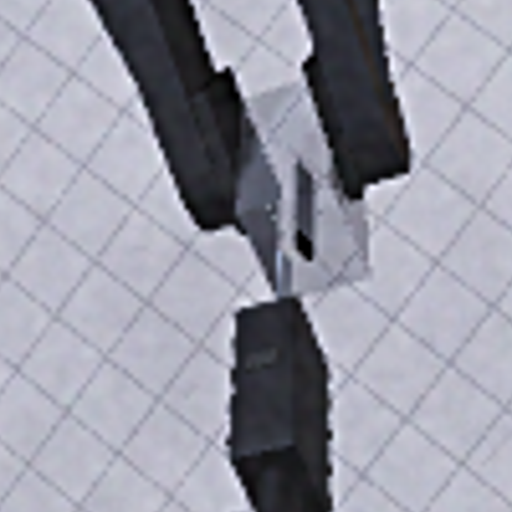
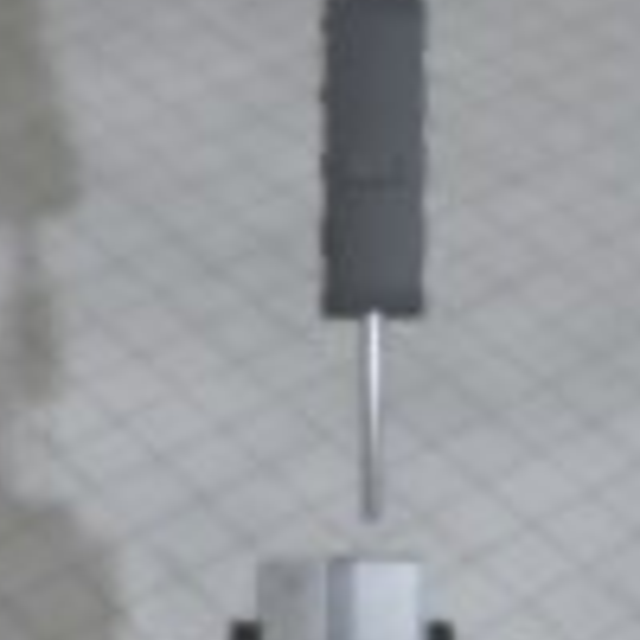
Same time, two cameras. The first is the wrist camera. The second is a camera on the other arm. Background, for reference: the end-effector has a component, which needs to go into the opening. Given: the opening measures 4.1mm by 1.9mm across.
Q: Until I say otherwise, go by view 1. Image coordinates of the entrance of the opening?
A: (304, 246)

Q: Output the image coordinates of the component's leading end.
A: (284, 262)

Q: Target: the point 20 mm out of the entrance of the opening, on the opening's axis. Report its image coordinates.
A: (304, 366)

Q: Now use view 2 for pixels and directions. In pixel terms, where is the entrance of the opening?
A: (340, 557)

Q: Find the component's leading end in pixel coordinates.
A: (371, 519)

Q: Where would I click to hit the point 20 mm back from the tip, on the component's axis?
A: (373, 218)

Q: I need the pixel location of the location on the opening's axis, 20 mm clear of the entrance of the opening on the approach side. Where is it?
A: (340, 257)

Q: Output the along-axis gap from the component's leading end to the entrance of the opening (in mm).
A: 2.5

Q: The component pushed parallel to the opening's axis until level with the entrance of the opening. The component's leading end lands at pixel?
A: (371, 558)

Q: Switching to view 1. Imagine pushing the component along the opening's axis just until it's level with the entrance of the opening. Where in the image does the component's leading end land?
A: (284, 248)

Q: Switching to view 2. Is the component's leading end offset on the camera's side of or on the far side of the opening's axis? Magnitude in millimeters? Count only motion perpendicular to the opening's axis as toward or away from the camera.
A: 0.5 mm to the camera's side

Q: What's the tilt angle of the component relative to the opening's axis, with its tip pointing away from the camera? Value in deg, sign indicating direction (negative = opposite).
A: 0

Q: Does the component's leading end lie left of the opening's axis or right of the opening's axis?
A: right

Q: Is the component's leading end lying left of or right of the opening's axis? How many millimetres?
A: 2.0 mm right

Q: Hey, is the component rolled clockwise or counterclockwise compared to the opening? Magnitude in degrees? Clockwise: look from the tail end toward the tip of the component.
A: Unclear from this view: probably between 38° clockwise and 5° counterclockwise. A closer look or another angle would help.

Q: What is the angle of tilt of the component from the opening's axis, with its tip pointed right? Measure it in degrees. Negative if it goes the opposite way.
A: 0

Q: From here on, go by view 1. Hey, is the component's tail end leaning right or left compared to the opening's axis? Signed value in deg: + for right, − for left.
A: 0

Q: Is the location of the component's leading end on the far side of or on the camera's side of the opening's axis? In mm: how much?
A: 0.2 mm to the far side
